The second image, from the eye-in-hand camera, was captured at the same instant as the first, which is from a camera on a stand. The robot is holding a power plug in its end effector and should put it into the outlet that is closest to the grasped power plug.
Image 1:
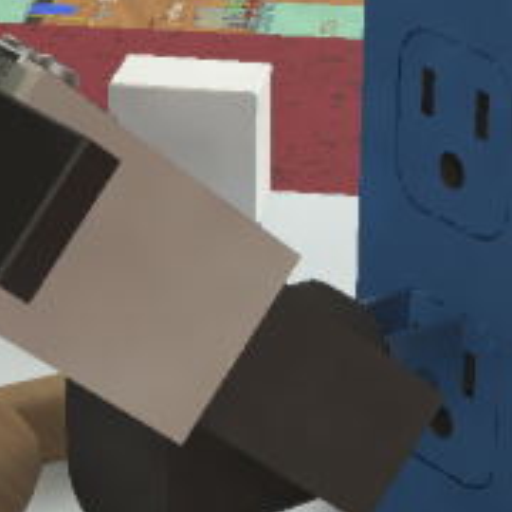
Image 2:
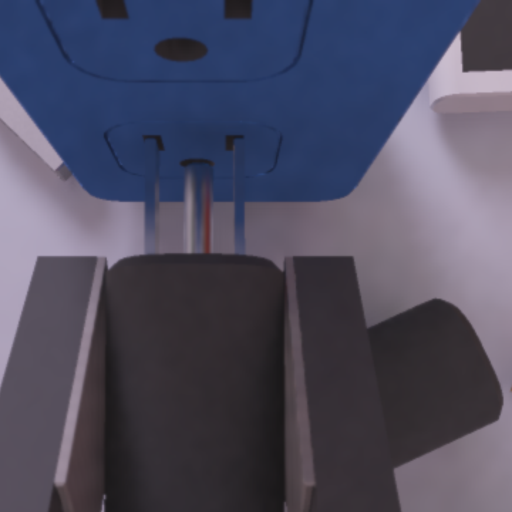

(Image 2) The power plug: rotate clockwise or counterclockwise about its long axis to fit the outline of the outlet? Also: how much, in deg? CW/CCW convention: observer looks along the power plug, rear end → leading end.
0°
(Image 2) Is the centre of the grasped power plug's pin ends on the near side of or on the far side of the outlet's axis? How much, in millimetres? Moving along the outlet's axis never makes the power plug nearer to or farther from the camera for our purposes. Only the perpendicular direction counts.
Near side, 8.2 mm
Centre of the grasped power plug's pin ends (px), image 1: [432, 349]
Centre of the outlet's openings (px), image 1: [441, 388]
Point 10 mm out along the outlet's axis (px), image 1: [393, 405]
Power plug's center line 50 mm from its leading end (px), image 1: [171, 434]
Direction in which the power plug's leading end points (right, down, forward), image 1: [0.77, -0.25, 0.58]
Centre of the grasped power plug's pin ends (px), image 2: [197, 154]
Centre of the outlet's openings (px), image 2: [195, 153]
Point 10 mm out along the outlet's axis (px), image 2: [195, 213]
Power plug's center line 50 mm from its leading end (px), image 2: [196, 483]
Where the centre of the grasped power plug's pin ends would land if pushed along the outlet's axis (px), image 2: [197, 136]
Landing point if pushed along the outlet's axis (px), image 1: [446, 344]
